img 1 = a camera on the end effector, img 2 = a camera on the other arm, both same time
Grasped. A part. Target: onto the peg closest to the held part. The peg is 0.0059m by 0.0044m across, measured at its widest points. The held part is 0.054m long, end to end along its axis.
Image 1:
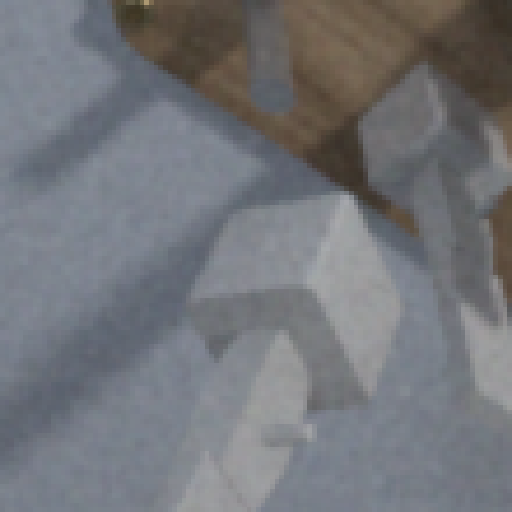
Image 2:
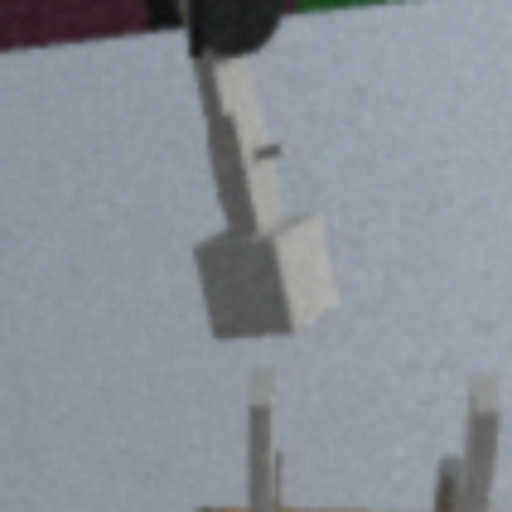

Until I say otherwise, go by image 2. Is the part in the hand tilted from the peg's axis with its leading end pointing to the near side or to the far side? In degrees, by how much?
16 deg to the near side
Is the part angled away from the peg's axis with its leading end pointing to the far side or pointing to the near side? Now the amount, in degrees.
16 deg to the near side
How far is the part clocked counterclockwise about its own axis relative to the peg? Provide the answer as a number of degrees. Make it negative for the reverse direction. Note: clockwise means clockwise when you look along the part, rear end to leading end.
-23
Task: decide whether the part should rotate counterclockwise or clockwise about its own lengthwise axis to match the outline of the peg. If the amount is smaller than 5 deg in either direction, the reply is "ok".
counterclockwise
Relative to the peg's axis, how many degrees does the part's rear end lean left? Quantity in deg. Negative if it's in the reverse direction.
13
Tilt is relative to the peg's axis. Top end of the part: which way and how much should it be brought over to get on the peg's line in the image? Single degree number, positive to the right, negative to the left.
13°
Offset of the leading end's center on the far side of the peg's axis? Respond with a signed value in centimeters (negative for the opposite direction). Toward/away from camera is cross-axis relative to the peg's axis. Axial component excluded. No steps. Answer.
-0.34
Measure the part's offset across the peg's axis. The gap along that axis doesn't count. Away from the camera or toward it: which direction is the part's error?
Toward the camera.
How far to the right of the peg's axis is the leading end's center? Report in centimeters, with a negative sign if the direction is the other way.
0.09
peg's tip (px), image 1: (272, 96)
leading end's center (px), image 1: (318, 260)
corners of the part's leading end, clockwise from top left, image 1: (227, 211), (349, 189), (407, 308), (289, 323)
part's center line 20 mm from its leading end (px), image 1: (254, 405)
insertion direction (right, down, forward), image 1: [0.05, -0.70, 0.71]
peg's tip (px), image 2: (269, 460)
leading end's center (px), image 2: (277, 322)
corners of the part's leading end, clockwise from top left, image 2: (211, 341), (260, 310), (340, 303), (295, 334)
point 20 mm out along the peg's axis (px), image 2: (270, 348)
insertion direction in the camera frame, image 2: [-0.02, 0.79, 0.61]
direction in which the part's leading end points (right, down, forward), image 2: [0.21, 0.91, 0.37]
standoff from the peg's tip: 2.64 cm
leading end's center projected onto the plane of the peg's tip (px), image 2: (274, 472)
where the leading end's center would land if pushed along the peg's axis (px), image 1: (299, 106)
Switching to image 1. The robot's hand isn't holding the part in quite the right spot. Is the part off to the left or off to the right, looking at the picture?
It's off to the right.
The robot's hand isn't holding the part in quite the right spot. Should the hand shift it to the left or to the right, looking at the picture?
It should shift it to the left.
